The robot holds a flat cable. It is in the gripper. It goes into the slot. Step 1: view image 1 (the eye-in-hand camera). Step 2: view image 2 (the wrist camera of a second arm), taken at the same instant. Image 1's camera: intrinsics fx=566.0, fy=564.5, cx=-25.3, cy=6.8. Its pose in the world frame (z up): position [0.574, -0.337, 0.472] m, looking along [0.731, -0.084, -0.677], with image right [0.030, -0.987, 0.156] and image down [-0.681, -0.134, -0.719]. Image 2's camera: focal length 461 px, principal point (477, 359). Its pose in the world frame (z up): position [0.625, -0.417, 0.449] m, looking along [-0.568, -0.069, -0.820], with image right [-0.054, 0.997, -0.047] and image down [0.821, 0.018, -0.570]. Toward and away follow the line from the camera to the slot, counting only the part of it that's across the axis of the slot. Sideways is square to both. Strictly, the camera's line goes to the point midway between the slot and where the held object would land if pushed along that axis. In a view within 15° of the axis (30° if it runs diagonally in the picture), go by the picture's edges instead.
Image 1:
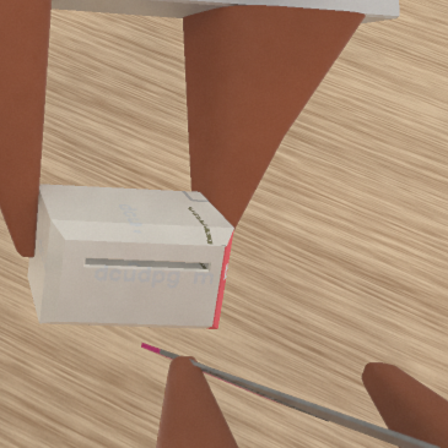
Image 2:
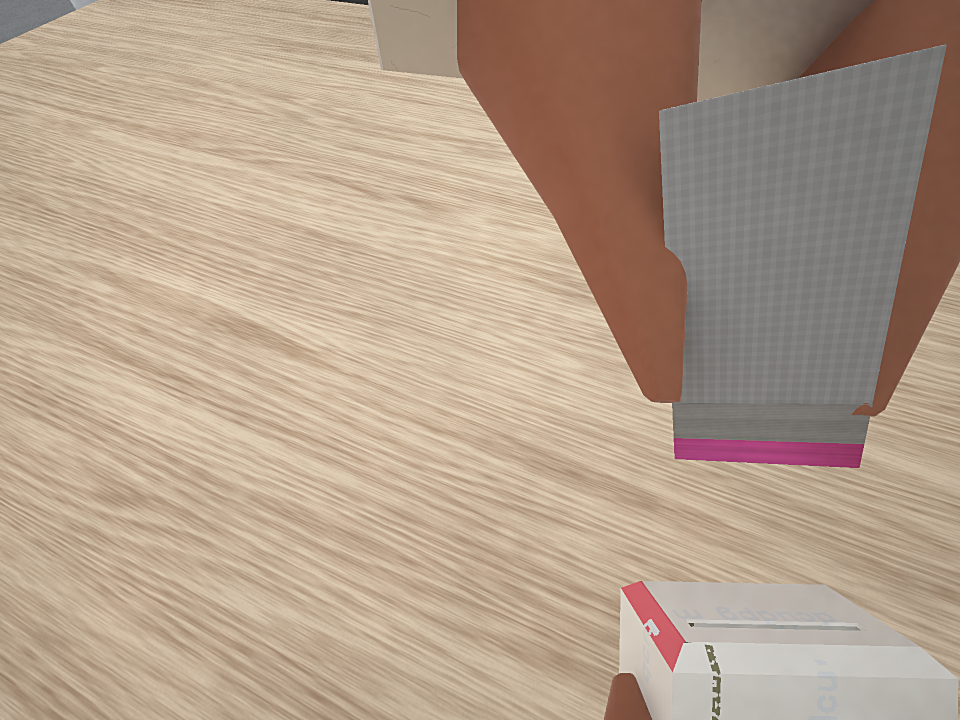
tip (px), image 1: (205, 371)
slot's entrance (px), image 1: (147, 264)
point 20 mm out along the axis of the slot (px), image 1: (199, 350)
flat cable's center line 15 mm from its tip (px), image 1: (296, 403)
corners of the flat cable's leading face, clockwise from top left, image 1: (143, 343), (265, 393), (264, 398), (142, 347)
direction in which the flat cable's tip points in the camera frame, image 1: [-0.34, 0.32, 0.89]
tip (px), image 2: (760, 461)
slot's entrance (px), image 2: (774, 624)
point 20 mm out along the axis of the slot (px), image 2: (777, 472)
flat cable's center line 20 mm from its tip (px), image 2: (769, 333)
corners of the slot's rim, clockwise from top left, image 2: (688, 620), (855, 624), (863, 629), (692, 625)
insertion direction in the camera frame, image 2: [-0.02, 1.00, 0.00]
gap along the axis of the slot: 21 mm
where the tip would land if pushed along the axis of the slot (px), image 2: (757, 614)
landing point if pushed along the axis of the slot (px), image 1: (150, 278)

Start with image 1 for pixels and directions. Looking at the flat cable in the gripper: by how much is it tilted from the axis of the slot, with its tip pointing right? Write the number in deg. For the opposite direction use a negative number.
-28

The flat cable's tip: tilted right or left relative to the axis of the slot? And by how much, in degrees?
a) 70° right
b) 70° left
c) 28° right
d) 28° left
d

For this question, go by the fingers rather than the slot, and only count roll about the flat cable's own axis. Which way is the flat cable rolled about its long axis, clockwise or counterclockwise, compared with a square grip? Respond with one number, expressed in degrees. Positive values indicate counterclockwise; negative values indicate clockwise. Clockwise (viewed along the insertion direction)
-19

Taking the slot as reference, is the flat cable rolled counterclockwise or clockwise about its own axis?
clockwise

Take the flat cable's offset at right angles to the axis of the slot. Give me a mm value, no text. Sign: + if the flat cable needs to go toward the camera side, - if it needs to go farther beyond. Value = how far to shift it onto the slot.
2

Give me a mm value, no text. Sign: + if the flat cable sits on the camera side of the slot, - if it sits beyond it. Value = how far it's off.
-2

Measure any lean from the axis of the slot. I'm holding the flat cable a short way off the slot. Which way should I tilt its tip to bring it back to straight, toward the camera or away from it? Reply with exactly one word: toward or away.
toward

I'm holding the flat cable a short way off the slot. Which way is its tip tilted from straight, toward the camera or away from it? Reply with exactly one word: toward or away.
away

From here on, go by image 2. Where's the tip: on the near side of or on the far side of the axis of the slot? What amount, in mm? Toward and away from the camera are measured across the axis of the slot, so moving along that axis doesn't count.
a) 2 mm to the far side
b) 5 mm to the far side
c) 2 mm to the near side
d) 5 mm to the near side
a
